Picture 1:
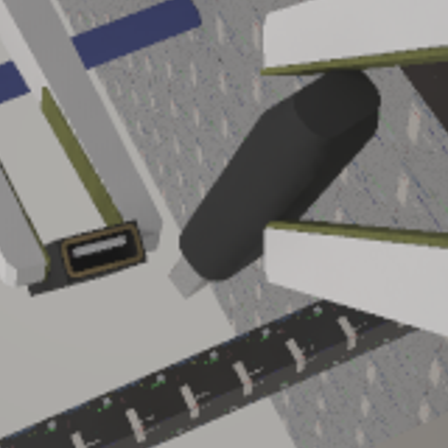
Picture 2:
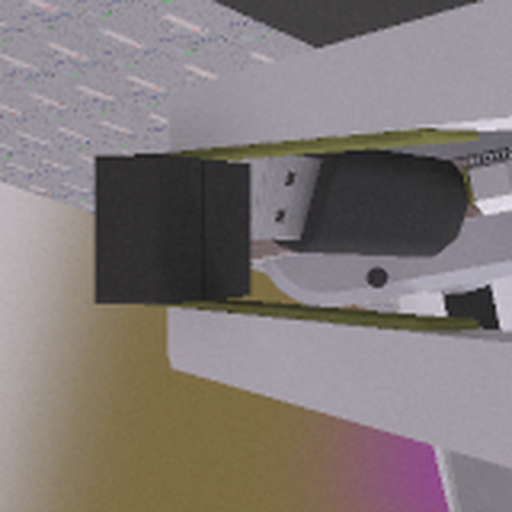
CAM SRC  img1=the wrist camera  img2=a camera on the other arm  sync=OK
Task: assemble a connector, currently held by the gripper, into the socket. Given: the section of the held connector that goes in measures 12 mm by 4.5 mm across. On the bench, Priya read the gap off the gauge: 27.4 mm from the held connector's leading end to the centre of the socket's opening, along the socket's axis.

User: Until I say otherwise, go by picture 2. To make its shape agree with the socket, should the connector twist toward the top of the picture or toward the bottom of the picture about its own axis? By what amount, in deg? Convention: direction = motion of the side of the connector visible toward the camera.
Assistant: Up, 17 deg
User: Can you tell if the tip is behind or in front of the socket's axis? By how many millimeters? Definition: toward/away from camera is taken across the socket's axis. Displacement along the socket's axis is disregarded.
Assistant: Behind, 7.9 mm
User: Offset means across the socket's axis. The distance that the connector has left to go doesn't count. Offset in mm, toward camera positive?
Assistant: -7.9 mm
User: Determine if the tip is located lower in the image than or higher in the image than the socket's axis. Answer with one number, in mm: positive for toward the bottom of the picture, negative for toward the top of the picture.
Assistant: -4.9
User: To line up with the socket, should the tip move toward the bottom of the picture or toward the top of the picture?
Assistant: Down
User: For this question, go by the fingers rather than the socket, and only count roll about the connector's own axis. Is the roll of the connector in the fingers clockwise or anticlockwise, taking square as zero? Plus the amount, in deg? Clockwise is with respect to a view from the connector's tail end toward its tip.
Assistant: Anticlockwise, 31 deg
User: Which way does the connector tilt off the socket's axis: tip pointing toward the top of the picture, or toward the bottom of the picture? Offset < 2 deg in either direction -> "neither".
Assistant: neither
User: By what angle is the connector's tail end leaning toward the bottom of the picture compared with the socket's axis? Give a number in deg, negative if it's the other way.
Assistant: 1
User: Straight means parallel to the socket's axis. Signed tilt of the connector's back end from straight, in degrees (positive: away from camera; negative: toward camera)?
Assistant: -15°
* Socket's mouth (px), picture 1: (102, 250)
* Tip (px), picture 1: (205, 267)
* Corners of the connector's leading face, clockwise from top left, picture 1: (166, 276), (226, 236), (244, 259), (184, 300)
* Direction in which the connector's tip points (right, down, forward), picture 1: [-0.22, 0.43, 0.87]
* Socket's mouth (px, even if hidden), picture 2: (220, 229)
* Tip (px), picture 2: (247, 190)
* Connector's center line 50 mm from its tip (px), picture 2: (438, 208)
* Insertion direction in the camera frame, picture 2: [-0.52, -0.01, -0.86]
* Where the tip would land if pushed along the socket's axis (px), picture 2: (159, 185)
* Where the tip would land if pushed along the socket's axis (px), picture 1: (142, 287)
